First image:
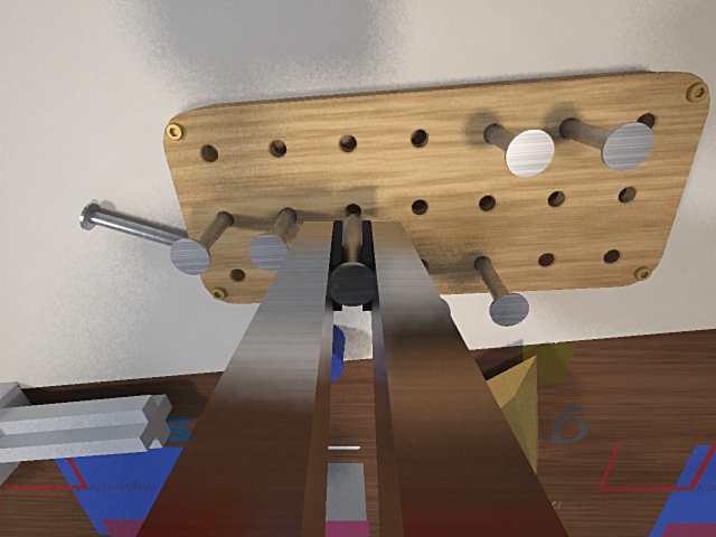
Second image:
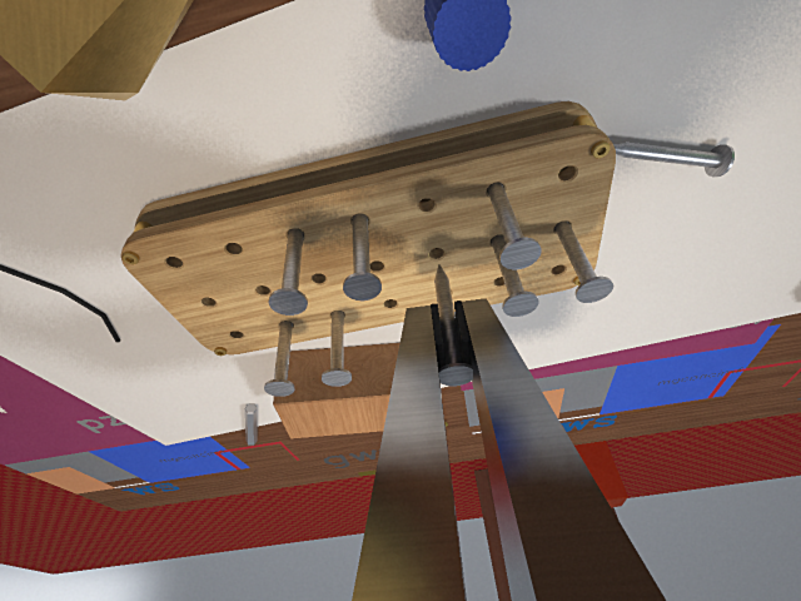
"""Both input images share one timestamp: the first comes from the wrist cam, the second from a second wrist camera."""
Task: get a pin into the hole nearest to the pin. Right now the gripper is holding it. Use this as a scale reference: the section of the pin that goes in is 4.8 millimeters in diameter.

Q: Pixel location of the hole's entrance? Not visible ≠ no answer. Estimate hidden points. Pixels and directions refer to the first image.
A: (353, 211)
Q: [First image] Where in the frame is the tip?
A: (352, 215)
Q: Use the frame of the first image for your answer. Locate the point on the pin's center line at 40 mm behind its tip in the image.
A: (352, 279)
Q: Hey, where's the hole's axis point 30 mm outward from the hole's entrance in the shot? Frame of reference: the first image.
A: (349, 252)
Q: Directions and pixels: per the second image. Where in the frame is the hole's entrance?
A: (436, 254)
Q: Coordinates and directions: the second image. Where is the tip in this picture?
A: (439, 265)
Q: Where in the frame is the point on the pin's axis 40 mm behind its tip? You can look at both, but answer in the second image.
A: (454, 367)
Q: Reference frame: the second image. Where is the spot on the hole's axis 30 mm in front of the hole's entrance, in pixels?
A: (450, 324)
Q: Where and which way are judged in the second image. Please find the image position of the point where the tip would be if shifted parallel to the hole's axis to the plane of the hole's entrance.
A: (437, 255)
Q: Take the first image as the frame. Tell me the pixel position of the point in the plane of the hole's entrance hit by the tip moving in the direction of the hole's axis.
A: (352, 210)
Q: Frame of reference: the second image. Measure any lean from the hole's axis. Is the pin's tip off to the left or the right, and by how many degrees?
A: The right, 2°
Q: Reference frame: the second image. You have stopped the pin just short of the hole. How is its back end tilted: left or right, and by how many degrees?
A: Left, 2°
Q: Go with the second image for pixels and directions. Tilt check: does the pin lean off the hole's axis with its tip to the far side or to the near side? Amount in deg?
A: far side, 1°
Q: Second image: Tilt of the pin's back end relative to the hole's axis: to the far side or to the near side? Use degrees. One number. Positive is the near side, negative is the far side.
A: 1
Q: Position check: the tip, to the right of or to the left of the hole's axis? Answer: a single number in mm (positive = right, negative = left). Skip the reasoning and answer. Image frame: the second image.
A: 0.1
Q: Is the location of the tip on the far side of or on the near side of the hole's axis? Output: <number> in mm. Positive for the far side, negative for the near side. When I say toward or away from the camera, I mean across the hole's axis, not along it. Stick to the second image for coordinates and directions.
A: 0.6
